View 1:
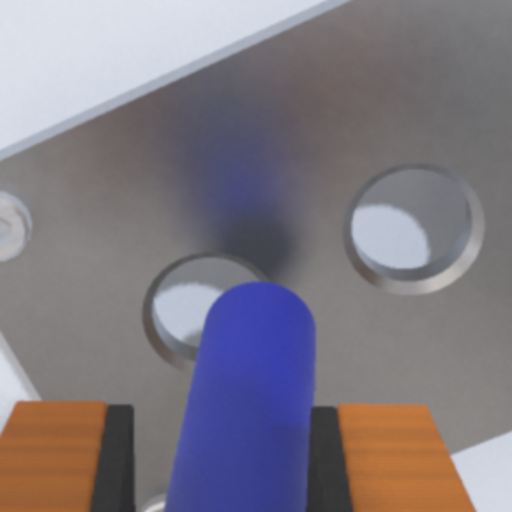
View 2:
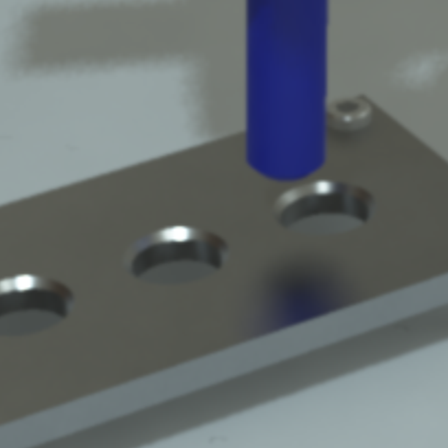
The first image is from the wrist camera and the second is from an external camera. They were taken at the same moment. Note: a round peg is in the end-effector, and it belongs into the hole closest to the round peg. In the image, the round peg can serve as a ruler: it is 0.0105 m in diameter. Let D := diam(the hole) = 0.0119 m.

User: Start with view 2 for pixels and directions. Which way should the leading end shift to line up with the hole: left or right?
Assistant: right
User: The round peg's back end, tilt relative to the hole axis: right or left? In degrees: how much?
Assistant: right, 5°
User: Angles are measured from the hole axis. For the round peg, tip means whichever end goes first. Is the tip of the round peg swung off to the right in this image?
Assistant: No.
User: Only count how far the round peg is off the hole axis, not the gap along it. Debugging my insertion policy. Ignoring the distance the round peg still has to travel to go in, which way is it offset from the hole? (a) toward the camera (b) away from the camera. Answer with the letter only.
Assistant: a
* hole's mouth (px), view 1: (211, 316)
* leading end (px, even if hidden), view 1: (260, 326)
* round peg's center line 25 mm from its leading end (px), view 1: (243, 469)
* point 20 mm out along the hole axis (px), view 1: (209, 416)
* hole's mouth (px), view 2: (324, 208)
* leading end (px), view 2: (285, 167)
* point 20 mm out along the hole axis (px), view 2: (314, 74)
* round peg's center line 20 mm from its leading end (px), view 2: (286, 29)
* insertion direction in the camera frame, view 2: [0.08, 0.91, 0.41]
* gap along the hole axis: 8.3 mm
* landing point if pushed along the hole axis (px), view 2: (289, 221)
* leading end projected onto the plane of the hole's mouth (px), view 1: (258, 290)
